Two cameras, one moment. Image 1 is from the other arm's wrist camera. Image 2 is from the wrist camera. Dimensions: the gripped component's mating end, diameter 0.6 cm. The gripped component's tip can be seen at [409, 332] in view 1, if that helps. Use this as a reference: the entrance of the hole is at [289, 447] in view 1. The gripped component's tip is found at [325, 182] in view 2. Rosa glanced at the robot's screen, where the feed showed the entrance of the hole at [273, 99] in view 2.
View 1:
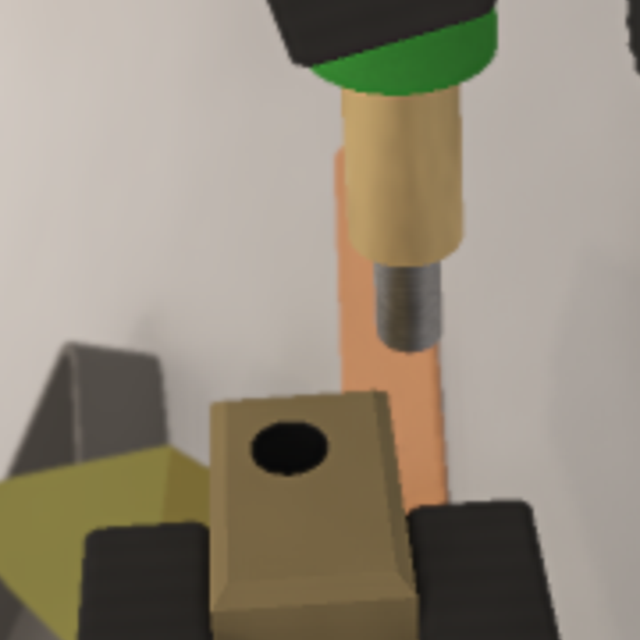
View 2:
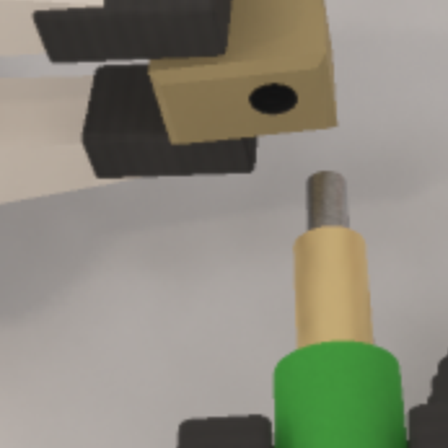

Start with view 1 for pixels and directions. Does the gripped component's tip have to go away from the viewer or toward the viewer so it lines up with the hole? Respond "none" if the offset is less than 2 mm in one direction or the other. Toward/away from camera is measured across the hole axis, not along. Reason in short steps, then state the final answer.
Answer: View 1: leading end at [409, 332], hole at [289, 447]
View 2: leading end at [325, 182], hole at [273, 99]
Let g be the gap along the axis, d the offset away from view 1's camera, and s the offset to the right in view 1
s ≈ 11.3 mm
In view 1 it looks 9.0 mm out along the axis: 0.75 g + 0.66 d - 0.03 s = 9.0
In view 2 it looks 7.2 mm across the axis (right is positive): 1.0 d + 0.08 s = 7.2
Solving: g = 6.9 mm, d = 6.3 mm
Answer: toward
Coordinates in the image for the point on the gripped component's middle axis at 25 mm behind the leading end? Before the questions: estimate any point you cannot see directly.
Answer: [400, 91]
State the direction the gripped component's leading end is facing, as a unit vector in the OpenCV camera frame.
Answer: [0.06, 0.91, 0.40]
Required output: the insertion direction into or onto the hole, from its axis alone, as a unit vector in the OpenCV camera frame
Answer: [0.06, 0.91, 0.40]
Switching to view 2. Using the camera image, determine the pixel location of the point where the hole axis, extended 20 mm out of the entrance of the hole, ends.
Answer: [276, 218]
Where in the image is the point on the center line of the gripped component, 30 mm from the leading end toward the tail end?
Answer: [337, 377]
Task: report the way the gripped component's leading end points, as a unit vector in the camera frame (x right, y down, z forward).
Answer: [-0.05, -0.71, 0.71]
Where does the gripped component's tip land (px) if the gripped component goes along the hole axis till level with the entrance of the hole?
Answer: [323, 144]
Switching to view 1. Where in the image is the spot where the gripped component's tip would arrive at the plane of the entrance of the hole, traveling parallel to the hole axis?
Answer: [411, 394]
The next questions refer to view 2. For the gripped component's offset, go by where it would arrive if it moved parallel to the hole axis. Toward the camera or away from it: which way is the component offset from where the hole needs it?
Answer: Away
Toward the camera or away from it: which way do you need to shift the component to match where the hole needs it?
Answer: Toward
